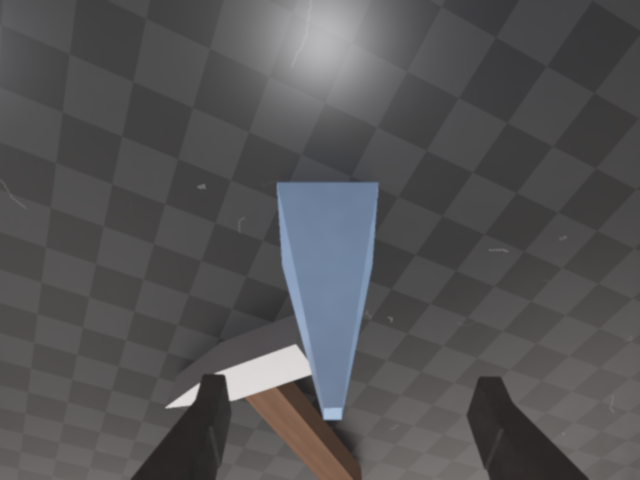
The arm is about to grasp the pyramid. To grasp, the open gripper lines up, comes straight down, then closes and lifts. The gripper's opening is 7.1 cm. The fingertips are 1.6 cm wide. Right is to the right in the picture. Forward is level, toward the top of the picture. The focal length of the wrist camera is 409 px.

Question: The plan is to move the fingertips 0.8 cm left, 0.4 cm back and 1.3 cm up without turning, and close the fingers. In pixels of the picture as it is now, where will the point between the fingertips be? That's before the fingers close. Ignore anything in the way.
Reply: (323, 444)

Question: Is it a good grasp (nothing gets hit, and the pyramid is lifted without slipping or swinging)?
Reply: No

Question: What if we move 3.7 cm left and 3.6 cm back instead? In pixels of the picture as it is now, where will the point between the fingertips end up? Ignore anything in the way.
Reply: (236, 465)

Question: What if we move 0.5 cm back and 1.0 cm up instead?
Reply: (353, 436)

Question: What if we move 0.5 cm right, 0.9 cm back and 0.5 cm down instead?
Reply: (363, 400)

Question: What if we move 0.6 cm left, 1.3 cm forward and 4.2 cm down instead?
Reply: (329, 273)

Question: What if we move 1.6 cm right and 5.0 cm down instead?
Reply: (382, 287)

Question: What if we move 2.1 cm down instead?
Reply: (346, 341)
